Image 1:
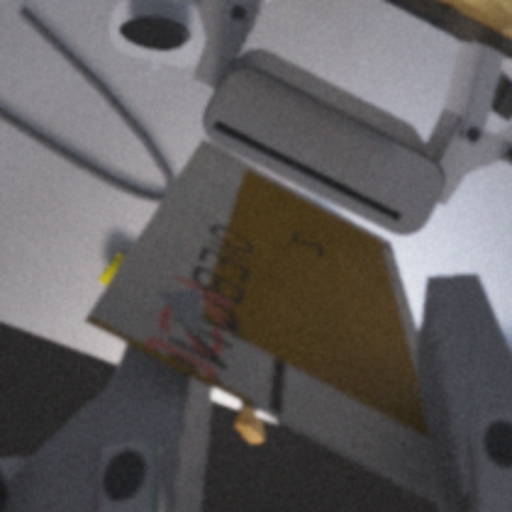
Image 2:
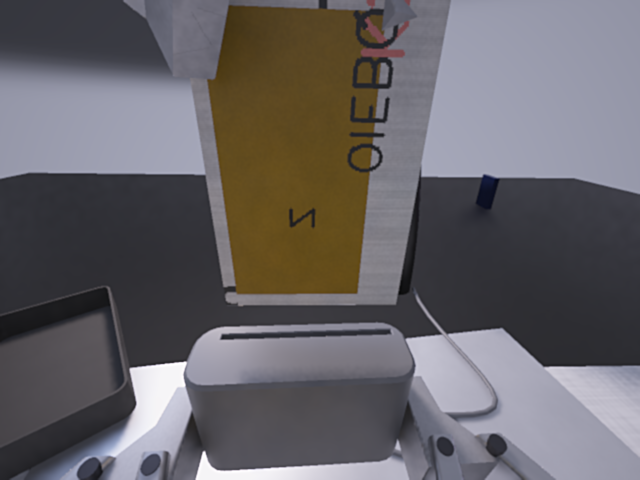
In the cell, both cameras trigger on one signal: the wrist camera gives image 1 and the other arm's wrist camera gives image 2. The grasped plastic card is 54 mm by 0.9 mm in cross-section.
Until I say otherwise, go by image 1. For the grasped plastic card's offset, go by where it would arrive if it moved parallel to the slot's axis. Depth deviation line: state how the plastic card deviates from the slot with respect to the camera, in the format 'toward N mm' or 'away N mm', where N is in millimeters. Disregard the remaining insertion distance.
away 2.4 mm

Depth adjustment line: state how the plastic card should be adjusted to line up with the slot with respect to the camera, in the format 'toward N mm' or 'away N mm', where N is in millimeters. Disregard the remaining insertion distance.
toward 2.4 mm

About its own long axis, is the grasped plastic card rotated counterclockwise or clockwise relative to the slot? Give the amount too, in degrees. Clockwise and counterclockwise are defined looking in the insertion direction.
Clockwise, 2°

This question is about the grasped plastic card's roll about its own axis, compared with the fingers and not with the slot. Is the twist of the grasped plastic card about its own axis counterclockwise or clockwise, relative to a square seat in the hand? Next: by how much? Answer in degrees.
Clockwise, 31°
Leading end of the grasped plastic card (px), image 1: (296, 191)
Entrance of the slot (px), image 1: (307, 170)
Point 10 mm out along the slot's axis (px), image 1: (307, 182)
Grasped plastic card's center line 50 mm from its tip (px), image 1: (291, 284)
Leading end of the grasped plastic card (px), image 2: (312, 304)
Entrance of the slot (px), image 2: (308, 334)
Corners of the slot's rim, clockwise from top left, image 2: (223, 334), (389, 329), (391, 333), (221, 339)
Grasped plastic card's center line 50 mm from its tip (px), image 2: (314, 139)
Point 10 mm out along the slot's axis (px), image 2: (308, 309)
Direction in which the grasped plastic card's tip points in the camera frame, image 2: [-0.02, 0.90, 0.44]
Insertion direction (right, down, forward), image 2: [-0.02, 0.90, 0.44]
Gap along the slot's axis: 0.0094 m
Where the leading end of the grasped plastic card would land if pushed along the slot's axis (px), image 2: (311, 326)
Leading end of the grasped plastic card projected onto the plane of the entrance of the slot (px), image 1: (297, 179)

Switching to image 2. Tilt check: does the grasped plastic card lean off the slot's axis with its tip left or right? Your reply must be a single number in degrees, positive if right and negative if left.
0
